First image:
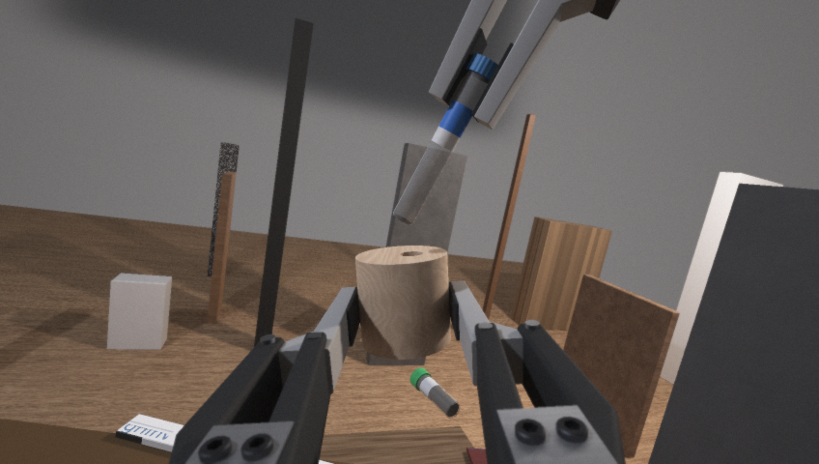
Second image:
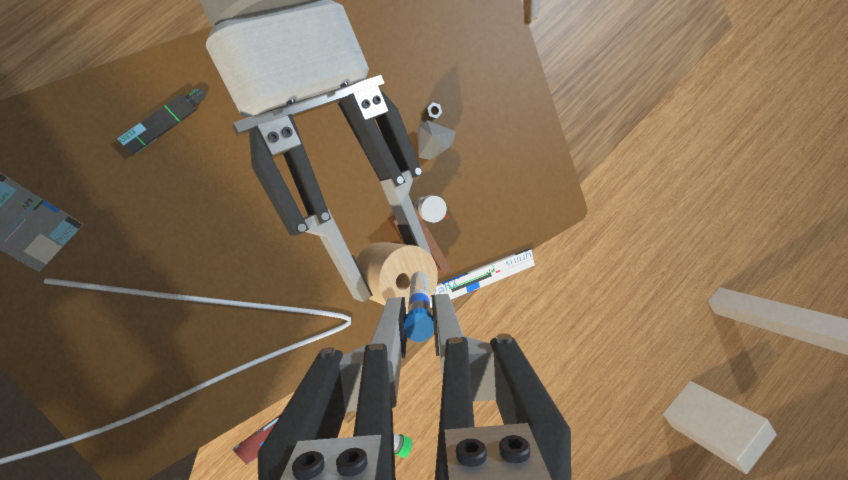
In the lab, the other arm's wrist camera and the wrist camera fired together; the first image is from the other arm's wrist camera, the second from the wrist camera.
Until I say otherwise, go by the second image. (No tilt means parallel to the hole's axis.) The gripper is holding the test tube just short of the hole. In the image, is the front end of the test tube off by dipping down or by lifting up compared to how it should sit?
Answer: up

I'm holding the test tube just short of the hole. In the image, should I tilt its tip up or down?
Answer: Down

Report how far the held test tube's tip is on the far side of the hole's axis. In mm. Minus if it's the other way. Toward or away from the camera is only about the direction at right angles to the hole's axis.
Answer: 1

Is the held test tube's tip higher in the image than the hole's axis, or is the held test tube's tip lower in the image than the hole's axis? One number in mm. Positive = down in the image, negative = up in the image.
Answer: -4

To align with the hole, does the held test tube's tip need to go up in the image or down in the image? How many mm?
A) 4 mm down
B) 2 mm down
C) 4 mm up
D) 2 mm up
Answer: A

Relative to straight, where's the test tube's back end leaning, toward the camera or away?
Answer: It's leaning toward the camera.

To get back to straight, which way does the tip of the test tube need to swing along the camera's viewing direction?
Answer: Toward the camera

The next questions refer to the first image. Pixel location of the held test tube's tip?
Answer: [402, 219]

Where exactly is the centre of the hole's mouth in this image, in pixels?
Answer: [411, 253]

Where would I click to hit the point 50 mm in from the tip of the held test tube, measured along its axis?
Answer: [458, 115]

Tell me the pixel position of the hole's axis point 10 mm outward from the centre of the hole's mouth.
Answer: [410, 232]

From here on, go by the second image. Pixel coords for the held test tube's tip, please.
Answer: [419, 279]

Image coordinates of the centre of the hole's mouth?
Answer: [403, 281]

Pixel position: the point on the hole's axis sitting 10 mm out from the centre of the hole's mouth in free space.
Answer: [411, 283]

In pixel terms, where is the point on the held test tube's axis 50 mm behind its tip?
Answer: [419, 308]

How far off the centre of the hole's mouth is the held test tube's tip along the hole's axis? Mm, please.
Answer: 16 mm

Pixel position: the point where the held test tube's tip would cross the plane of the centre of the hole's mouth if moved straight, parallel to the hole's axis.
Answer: [405, 275]

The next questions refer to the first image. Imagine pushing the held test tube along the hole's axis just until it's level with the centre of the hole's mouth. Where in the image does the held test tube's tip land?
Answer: [404, 255]

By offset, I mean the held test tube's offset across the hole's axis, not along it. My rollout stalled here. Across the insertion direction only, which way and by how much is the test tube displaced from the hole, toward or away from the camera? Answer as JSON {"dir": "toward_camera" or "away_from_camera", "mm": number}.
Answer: {"dir": "toward_camera", "mm": 2}
